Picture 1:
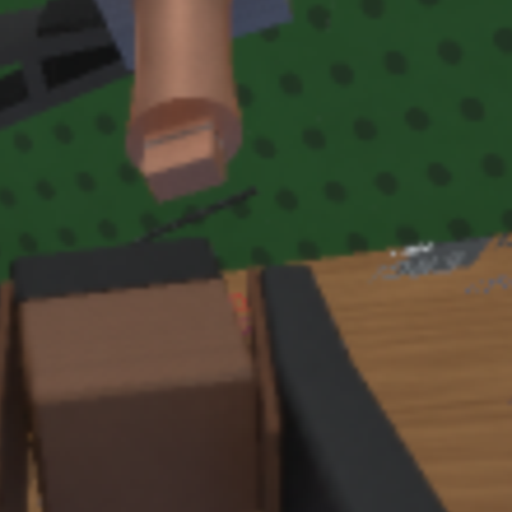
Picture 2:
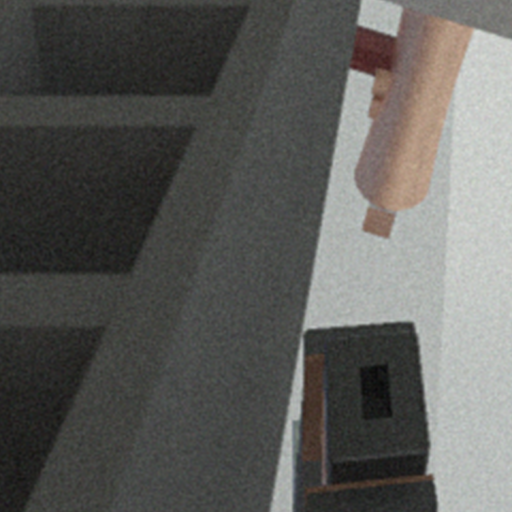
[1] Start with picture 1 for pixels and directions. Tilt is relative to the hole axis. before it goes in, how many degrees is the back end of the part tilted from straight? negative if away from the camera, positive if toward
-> +9°

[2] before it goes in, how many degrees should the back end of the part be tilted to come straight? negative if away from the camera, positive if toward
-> -9°

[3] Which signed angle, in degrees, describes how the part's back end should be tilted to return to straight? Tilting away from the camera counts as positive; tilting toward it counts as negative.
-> +9°

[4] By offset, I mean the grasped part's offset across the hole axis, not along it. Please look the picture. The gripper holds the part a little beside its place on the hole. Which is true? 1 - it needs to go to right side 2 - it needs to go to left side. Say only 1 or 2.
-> 2

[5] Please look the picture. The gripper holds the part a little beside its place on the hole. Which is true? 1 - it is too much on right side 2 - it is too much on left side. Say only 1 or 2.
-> 1

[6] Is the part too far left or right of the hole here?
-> right

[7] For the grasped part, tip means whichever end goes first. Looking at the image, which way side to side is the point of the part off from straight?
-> Left

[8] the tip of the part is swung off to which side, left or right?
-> left

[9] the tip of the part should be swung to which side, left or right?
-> right
